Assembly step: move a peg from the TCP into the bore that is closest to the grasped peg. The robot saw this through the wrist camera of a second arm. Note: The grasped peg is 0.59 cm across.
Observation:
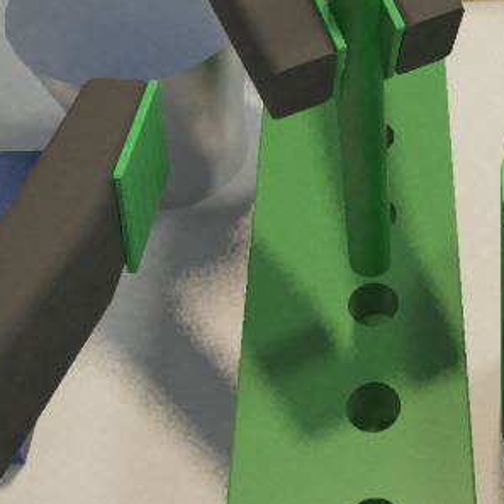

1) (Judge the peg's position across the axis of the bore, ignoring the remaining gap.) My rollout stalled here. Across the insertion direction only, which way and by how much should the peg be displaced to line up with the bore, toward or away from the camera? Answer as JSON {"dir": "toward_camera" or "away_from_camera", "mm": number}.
{"dir": "away_from_camera", "mm": 1.3}

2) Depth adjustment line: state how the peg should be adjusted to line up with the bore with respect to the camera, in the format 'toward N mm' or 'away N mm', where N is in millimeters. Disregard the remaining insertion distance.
away 1.3 mm

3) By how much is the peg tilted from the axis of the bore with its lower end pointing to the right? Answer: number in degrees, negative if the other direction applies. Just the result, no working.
-1

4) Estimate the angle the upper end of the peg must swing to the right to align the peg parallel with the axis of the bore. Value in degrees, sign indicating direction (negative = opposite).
-1

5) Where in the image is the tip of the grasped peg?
(370, 259)

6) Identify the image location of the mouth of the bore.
(373, 304)

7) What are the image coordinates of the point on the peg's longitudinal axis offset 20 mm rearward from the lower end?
(363, 158)

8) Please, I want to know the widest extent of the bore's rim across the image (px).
51

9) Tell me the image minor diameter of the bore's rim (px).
43

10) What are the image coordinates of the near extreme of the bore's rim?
(375, 326)

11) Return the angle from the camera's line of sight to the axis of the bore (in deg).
35

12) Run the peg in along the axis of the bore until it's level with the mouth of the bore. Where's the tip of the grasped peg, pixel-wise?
(376, 311)
